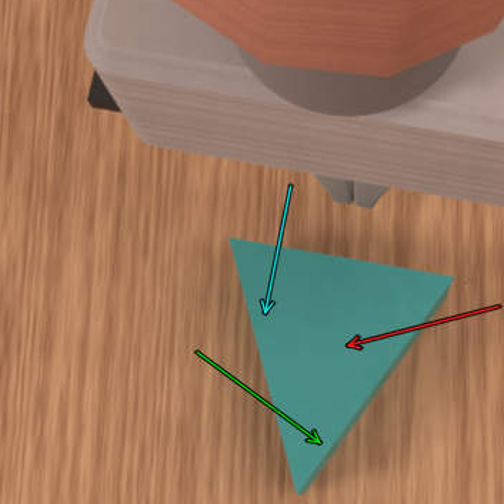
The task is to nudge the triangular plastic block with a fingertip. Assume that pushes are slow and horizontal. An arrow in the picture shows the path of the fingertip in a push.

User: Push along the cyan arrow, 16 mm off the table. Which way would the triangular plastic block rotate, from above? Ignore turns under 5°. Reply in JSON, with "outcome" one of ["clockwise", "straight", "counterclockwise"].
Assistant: {"outcome": "counterclockwise"}
